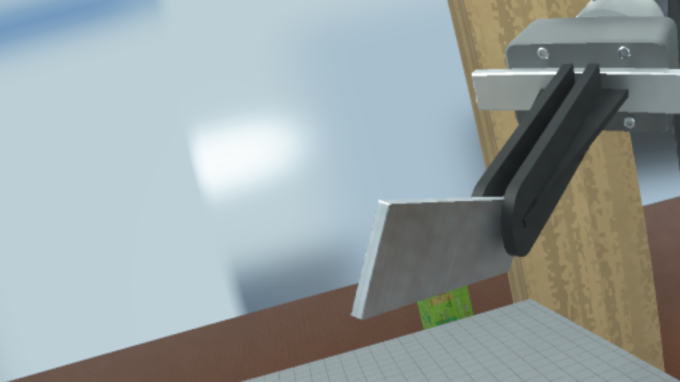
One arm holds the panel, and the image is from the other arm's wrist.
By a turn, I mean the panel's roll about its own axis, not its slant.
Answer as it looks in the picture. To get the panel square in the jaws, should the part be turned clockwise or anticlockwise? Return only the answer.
anticlockwise
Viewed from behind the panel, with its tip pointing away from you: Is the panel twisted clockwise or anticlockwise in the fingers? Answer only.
anticlockwise
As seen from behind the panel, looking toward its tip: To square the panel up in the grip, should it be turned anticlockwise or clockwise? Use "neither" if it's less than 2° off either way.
clockwise
